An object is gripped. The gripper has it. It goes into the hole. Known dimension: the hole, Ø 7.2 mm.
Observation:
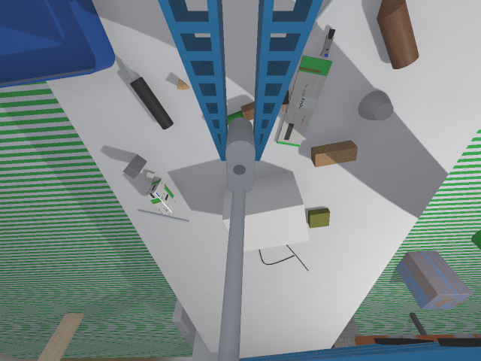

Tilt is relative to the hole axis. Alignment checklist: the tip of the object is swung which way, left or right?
right

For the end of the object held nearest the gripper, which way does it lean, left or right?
left

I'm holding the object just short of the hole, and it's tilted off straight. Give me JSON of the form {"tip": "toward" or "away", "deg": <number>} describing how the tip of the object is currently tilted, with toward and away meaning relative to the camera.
{"tip": "toward", "deg": 11}
